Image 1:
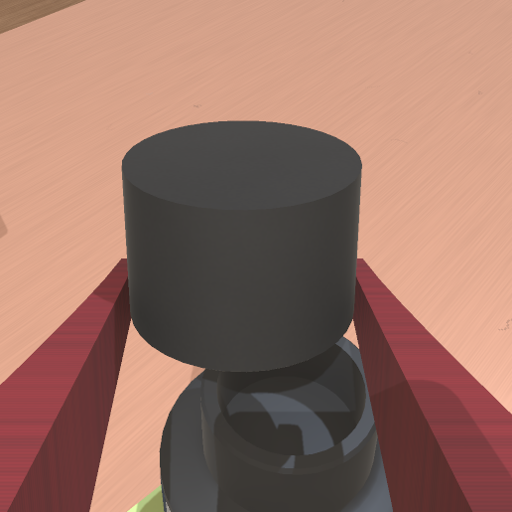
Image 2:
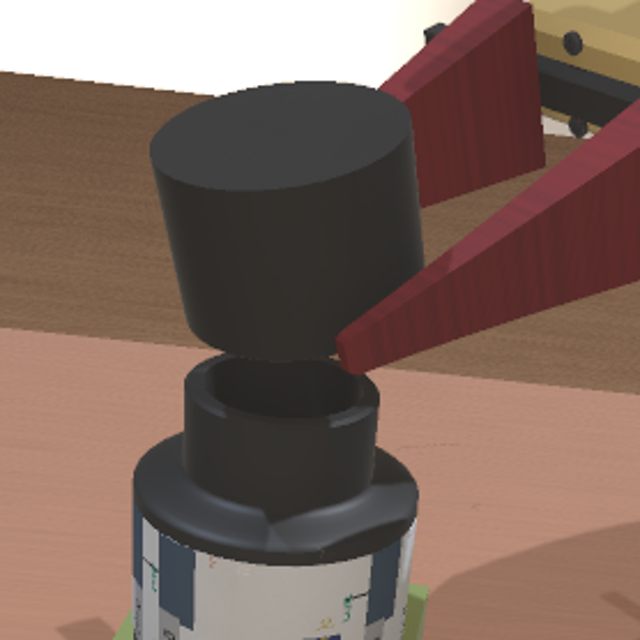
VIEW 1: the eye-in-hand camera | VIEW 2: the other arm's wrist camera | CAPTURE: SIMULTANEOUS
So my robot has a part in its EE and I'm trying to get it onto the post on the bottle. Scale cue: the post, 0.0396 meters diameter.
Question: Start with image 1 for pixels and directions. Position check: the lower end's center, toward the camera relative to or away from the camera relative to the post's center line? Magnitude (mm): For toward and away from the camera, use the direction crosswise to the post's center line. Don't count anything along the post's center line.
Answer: away, 3 mm
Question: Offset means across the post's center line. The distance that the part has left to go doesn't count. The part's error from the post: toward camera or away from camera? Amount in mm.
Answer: Away from camera, 3 mm.
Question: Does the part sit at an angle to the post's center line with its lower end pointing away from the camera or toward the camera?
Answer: toward
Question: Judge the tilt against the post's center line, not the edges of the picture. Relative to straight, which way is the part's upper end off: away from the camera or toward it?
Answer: Its upper end is off away from the camera.
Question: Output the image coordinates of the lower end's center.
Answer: (242, 302)
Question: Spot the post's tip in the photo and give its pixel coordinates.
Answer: (291, 387)
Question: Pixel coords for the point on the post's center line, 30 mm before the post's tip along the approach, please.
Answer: (296, 289)
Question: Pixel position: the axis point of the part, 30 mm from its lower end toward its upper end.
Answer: (241, 166)
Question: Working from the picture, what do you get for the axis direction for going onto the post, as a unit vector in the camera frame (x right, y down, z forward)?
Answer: [0.00, 0.83, 0.56]
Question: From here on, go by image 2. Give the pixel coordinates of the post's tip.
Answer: (283, 384)
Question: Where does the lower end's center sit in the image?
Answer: (306, 297)
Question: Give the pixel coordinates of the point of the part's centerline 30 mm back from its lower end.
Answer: (281, 141)
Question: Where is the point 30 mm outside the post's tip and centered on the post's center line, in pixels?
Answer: (291, 237)
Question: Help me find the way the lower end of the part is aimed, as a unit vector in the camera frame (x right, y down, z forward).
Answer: [0.08, 0.74, 0.67]
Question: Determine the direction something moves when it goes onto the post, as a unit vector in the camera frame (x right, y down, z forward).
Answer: [-0.11, 0.83, 0.54]
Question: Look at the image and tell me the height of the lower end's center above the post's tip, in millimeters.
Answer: 22 mm
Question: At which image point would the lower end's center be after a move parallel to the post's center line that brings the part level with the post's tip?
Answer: (299, 407)
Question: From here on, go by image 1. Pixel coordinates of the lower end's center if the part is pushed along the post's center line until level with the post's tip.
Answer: (242, 372)
